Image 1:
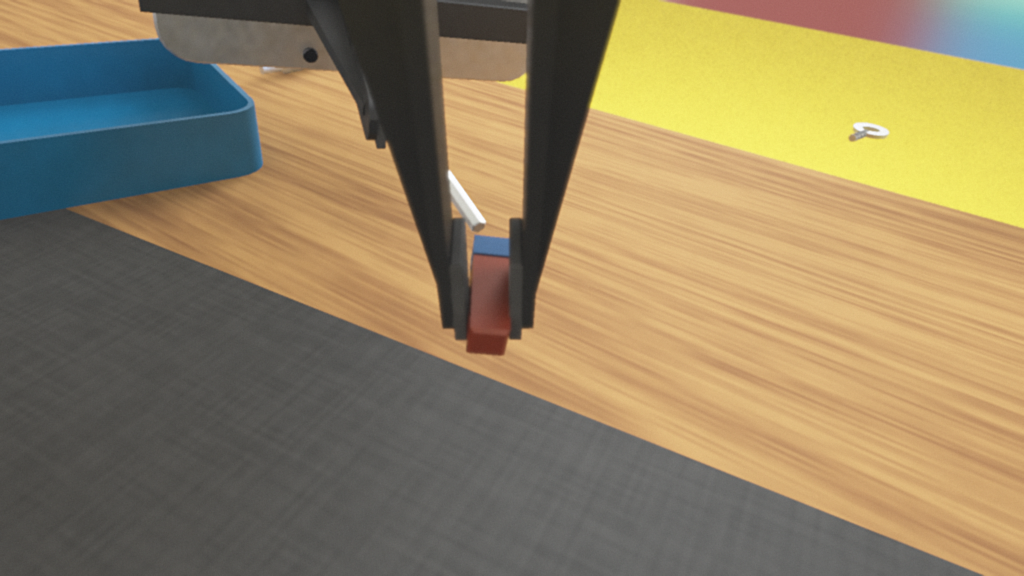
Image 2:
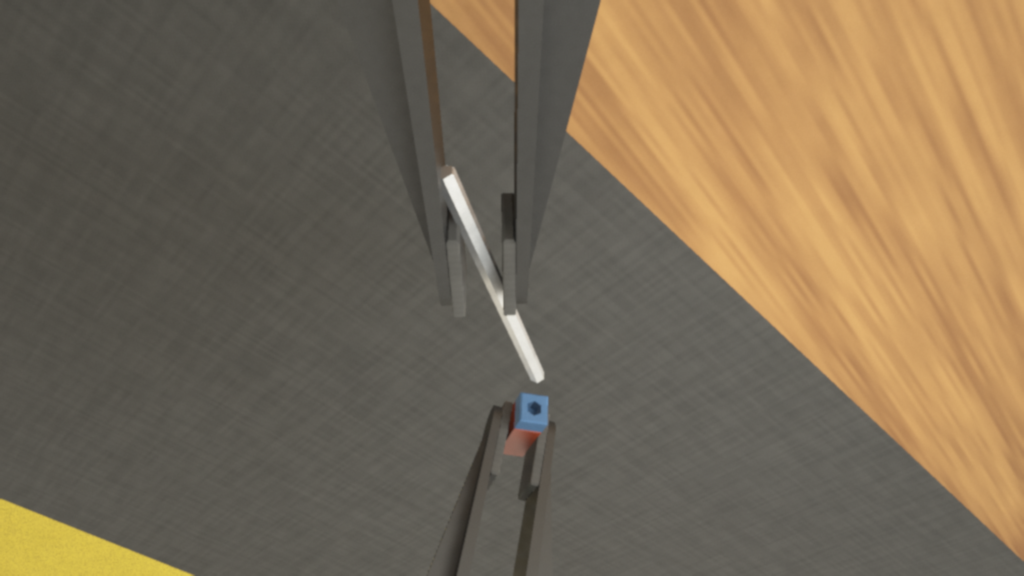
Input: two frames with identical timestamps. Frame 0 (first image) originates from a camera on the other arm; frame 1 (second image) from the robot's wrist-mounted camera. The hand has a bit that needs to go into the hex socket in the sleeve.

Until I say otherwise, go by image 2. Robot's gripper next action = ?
Tilt the bit's back end 28° right and 2° down in the image, pivoting on its tip. Roll it 2° clockwise, as seen from its back end. Move the bit 2 mm right and 4 mm down in the image. Then slide it straight in.
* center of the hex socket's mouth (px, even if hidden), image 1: (489, 248)
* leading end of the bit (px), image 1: (479, 227)
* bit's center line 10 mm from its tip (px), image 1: (459, 198)
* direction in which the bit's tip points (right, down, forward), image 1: [0.48, 0.70, -0.53]
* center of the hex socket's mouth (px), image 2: (534, 407)
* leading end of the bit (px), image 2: (537, 376)
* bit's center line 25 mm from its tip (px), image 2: (511, 320)
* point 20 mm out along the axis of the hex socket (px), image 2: (559, 372)
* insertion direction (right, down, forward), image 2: [-0.25, 0.54, 0.80]
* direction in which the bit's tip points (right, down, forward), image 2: [0.24, 0.57, 0.78]
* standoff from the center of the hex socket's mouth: 10 mm
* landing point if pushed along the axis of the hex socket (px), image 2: (526, 393)
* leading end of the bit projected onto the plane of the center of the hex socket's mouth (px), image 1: (477, 259)
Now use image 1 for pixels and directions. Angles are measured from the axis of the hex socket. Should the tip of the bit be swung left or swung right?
It should be swung left.
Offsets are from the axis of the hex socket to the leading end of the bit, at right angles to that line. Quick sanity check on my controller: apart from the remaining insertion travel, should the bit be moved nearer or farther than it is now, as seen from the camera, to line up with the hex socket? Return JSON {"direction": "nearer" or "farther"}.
{"direction": "nearer"}
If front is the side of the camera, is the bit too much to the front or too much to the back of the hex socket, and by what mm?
Too much to the back, 3 mm.
